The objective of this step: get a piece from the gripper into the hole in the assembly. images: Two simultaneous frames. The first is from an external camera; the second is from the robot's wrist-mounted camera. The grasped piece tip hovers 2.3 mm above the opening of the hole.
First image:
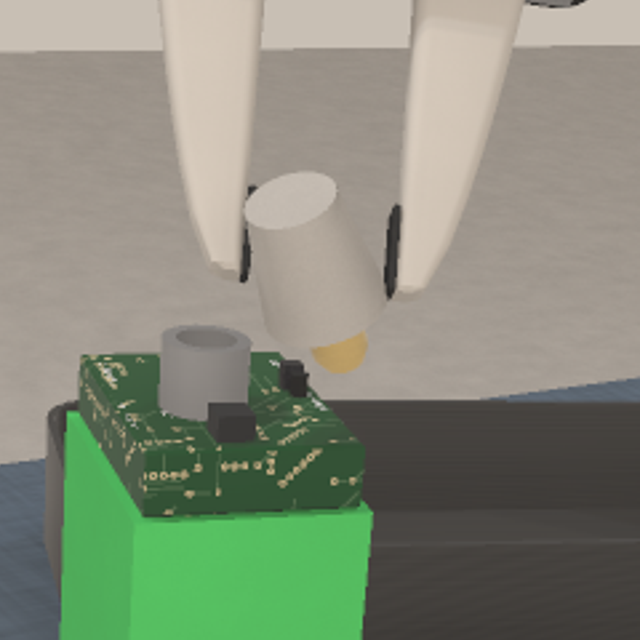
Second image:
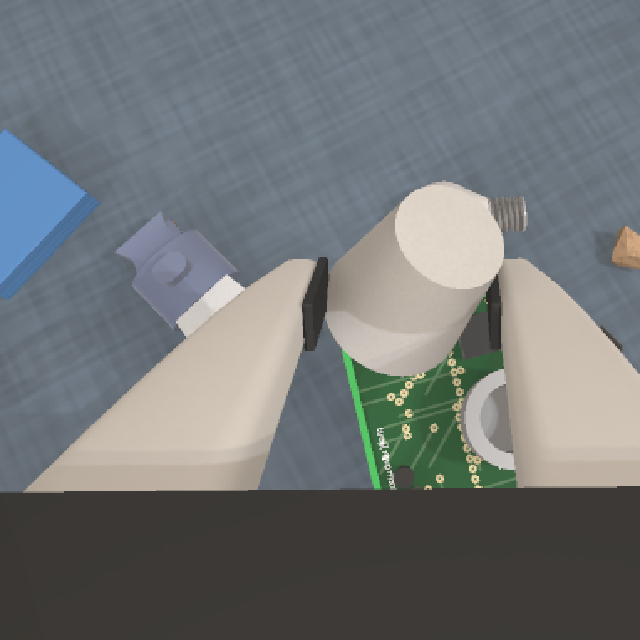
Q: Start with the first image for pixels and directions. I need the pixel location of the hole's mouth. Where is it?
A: [206, 338]
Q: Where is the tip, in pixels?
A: [344, 360]
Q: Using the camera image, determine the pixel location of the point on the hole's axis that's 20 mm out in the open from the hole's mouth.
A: [211, 252]
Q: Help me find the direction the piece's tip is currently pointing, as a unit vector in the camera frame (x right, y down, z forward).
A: [0.20, 0.69, 0.70]
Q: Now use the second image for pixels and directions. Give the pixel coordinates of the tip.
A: [368, 338]
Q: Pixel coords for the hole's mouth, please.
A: [513, 418]
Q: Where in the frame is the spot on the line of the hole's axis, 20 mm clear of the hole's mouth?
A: [527, 417]
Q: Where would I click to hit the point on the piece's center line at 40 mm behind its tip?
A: [443, 244]
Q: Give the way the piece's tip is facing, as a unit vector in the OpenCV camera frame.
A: [-0.41, 0.54, 0.74]
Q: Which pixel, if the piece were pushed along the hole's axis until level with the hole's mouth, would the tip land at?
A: [368, 339]
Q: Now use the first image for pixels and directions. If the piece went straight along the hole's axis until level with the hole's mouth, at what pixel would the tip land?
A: [343, 370]
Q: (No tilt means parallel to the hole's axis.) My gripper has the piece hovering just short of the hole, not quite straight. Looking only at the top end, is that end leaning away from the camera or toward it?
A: Toward the camera.
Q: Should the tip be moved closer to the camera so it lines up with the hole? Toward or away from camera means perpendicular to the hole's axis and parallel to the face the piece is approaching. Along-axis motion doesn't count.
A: No
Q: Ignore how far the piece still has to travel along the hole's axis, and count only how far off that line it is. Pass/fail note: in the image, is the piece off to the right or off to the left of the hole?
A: Off to the right
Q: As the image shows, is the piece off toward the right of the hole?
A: Yes
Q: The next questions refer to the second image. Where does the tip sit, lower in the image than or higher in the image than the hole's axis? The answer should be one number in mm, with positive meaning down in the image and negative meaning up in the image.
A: -15.8
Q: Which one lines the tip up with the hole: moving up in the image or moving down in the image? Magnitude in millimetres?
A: Down, 15.8 mm
